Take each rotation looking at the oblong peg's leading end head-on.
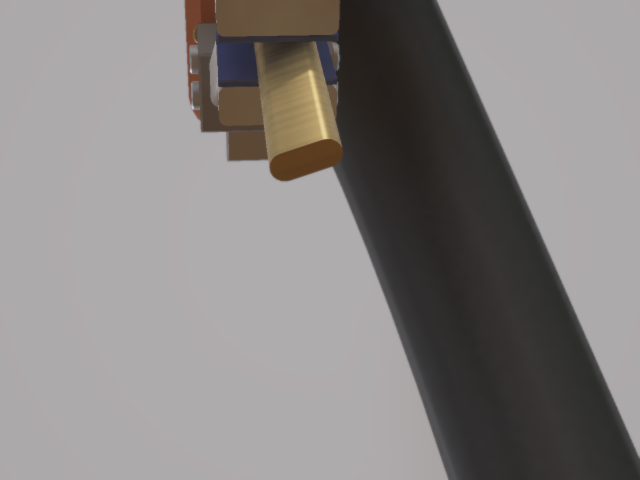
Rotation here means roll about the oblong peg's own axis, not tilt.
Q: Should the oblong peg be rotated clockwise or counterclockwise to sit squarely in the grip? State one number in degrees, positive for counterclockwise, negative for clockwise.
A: -19
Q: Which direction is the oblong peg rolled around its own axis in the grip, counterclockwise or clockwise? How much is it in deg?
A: counterclockwise, 19 degrees
